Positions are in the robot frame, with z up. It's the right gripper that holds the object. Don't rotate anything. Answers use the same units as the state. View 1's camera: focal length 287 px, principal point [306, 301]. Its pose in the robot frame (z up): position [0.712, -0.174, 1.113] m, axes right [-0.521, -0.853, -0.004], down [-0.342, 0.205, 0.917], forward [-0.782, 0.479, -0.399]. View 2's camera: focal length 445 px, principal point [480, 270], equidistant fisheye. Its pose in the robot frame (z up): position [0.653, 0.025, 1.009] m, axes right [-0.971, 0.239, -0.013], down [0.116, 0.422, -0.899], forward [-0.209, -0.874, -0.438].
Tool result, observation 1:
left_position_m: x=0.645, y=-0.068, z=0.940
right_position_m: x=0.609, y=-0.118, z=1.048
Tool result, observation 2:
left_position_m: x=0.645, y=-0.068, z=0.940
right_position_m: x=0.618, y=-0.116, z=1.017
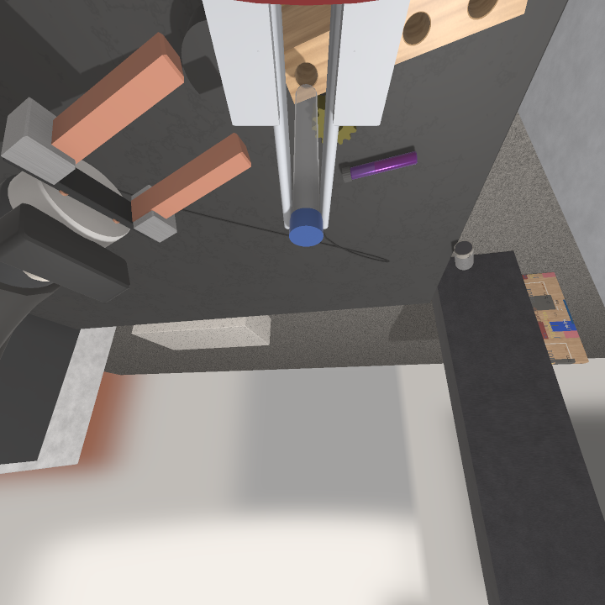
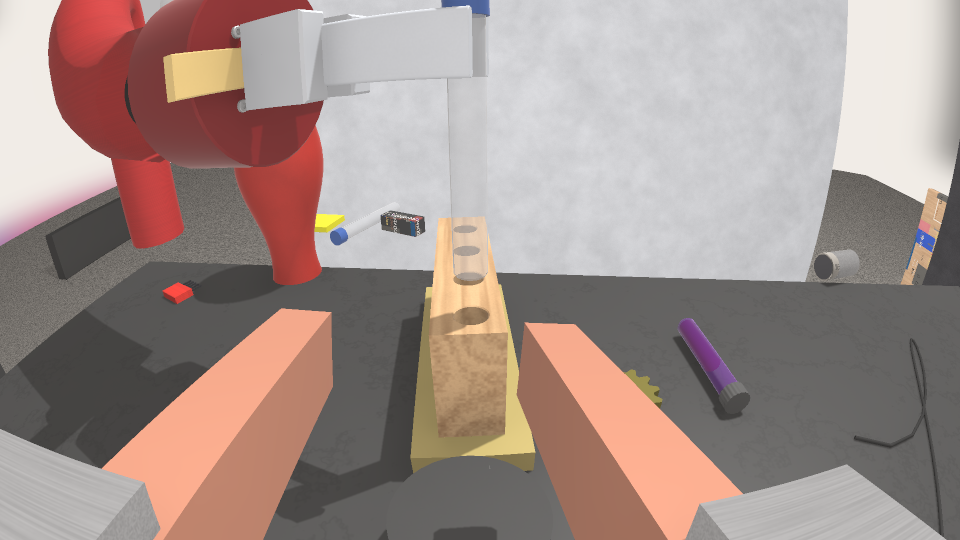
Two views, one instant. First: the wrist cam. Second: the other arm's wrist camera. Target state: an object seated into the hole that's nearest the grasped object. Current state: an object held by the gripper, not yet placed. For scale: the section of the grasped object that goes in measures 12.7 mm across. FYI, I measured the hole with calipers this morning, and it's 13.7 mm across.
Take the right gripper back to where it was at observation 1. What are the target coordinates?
x=0.609, y=-0.118, z=1.048

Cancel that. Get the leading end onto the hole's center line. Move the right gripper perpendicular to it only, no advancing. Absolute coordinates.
x=0.618, y=-0.116, z=1.017
